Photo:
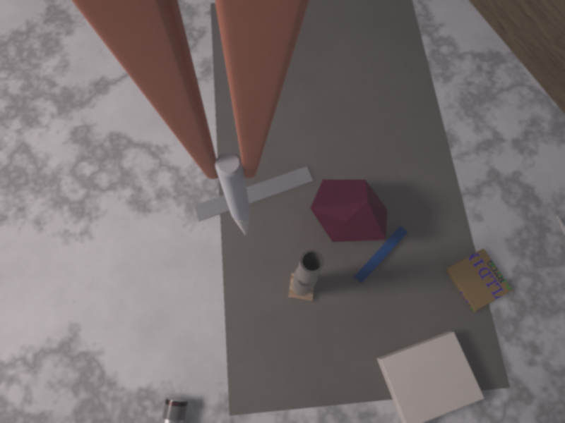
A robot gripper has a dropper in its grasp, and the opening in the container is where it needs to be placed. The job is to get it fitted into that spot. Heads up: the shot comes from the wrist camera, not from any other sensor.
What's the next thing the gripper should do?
Tilt the dropper's top 2 degrees left, pivoting on its leading end. Move the dropper 38.3 mm right and 15.9 mm down in the image. Then guide it straight in.
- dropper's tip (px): (245, 233)
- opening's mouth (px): (312, 261)
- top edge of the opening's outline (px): (311, 251)
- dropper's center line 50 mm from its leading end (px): (239, 207)
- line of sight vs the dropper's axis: 14 degrees
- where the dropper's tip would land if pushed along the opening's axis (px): (246, 234)
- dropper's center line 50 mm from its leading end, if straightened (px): (235, 206)
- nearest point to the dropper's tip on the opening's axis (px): (312, 260)
